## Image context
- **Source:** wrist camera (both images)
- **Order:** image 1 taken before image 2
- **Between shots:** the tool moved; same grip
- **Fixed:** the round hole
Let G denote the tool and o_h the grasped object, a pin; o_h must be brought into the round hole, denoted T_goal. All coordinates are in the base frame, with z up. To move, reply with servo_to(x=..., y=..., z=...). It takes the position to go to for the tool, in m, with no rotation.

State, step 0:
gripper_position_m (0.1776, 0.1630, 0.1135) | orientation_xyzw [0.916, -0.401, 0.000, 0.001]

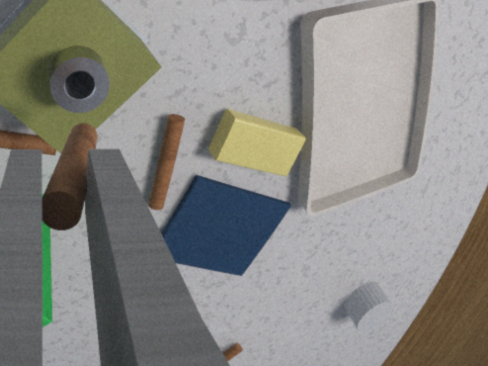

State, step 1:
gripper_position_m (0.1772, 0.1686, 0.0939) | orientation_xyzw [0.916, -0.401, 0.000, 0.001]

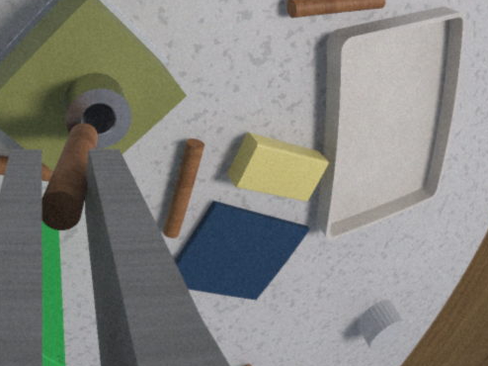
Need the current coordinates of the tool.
(0.1772, 0.1686, 0.0939)
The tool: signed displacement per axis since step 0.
(-0.0004, 0.0056, -0.0196)
